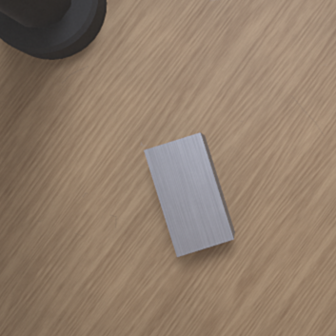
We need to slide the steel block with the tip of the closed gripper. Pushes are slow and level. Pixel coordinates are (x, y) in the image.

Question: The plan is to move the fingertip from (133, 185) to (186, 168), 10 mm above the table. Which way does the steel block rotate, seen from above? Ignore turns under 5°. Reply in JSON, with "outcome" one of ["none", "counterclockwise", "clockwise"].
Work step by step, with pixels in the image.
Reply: In the image, it goes mostly right.
The center of mass is at (191, 193).
The push's line passes above the center of mass.
Pushing right, above the center of mass, turns it clockwise.
Answer: {"outcome": "clockwise"}
